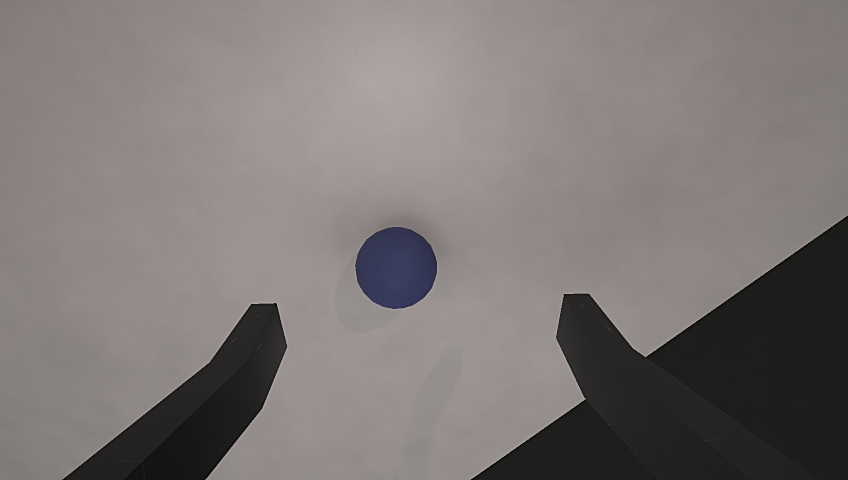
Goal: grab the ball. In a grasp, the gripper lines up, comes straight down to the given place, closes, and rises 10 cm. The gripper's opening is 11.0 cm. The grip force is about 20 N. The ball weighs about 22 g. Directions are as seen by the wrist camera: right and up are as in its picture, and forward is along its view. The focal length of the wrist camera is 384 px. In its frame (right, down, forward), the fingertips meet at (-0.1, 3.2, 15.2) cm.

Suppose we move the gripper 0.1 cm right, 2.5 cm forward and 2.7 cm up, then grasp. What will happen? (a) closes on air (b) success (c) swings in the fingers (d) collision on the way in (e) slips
e

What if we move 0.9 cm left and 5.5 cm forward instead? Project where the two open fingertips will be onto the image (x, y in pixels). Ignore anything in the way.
(303, 303) and (507, 296)

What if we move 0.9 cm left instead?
(260, 326) and (537, 317)

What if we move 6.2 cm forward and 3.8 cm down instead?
(323, 369) and (520, 363)

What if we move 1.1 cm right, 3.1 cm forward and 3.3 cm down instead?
(328, 381) and (559, 373)

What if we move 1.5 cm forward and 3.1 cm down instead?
(295, 389) and (547, 380)

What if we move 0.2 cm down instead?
(282, 331) and (559, 322)

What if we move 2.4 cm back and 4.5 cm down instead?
(255, 476) and (584, 464)
